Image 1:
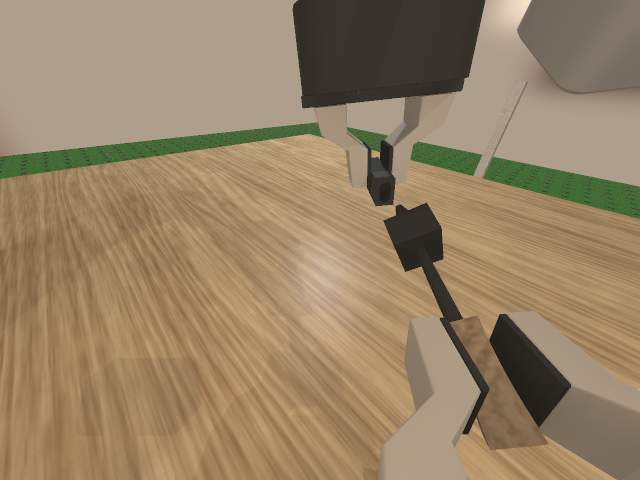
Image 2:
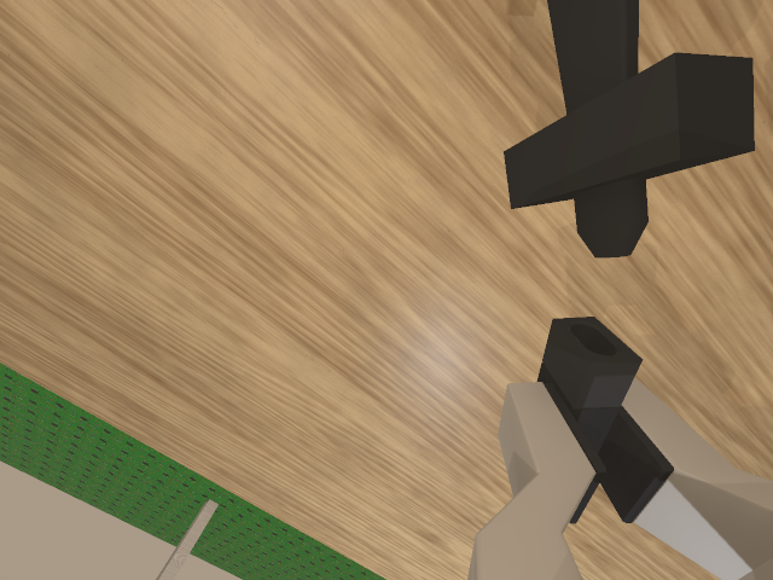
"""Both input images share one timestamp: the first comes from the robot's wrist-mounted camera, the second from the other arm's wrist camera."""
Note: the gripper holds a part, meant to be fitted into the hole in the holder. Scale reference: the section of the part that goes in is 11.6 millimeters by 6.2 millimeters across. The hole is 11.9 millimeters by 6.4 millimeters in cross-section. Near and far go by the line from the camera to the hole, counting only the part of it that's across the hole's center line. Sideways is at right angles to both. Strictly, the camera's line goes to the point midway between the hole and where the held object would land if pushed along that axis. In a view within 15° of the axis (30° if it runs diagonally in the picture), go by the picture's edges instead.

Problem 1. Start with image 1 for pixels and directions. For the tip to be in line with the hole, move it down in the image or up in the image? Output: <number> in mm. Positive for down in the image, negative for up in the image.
0.6
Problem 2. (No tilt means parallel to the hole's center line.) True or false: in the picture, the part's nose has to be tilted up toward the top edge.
False
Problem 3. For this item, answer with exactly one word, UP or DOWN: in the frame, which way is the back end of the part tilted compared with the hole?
DOWN
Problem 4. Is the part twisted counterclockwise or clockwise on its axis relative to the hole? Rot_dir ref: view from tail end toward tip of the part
Counterclockwise
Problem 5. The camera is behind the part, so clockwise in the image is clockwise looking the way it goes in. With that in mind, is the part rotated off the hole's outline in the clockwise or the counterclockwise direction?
It's rotated off in the counterclockwise direction.
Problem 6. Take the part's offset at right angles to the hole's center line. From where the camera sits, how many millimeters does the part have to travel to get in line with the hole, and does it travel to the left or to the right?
1.9 mm, to the left
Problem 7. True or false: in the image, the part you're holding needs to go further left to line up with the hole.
True
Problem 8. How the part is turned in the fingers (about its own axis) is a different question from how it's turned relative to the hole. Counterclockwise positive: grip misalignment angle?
+22°
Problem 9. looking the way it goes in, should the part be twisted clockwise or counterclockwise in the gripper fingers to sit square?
clockwise
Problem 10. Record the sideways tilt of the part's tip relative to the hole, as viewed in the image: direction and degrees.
Left, 9°
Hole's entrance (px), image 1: (385, 193)
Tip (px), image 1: (399, 208)
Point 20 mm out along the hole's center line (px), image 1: (394, 208)
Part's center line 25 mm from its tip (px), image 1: (419, 249)
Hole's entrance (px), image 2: (592, 336)
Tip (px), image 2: (612, 256)
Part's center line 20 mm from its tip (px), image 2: (603, 151)
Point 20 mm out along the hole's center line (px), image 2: (620, 257)
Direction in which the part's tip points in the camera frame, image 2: [0.18, 0.98, 0.12]
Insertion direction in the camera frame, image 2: [0.08, 0.88, 0.48]
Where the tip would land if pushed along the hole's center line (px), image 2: (585, 338)
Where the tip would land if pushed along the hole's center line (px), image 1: (388, 192)
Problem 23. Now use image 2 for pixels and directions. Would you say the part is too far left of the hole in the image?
Yes
